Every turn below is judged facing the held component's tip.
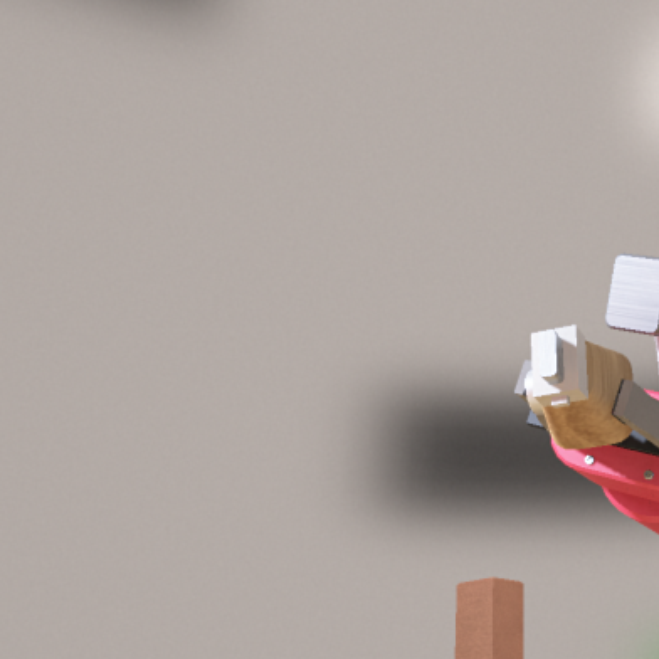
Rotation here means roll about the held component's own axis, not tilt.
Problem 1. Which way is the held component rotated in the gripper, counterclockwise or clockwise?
Counterclockwise
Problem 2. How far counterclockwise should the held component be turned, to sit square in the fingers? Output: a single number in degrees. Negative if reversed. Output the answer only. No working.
-23
